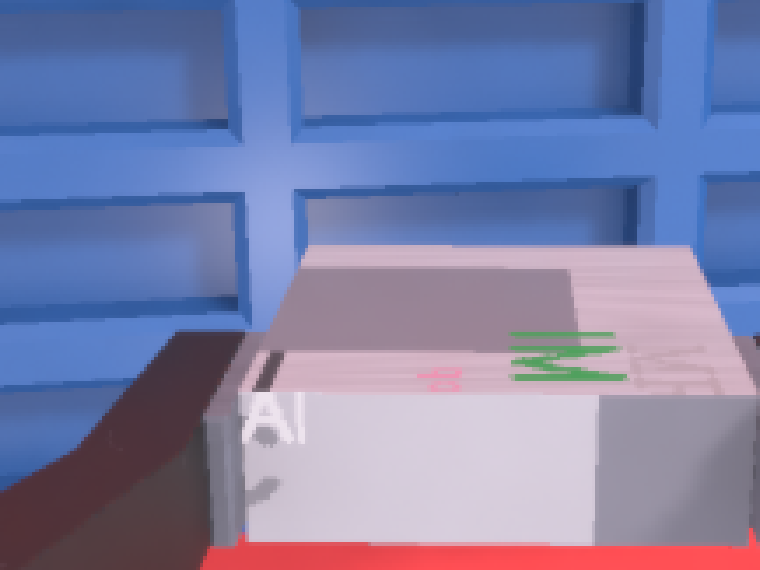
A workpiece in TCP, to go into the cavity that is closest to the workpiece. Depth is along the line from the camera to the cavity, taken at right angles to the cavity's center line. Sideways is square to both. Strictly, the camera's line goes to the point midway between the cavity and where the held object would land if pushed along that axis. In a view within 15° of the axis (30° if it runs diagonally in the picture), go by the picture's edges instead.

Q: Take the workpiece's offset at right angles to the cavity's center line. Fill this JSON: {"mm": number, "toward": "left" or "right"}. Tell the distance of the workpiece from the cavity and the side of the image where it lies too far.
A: {"mm": 1.1, "toward": "left"}
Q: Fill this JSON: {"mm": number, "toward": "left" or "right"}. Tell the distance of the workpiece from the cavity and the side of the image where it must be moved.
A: {"mm": 1.1, "toward": "right"}
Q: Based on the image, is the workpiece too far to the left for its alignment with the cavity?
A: Yes
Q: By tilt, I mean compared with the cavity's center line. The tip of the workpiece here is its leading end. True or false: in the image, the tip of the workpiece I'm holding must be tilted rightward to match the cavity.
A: False
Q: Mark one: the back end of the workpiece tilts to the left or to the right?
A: left
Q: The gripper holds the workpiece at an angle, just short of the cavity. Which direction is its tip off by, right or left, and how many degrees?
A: Right, 9 degrees
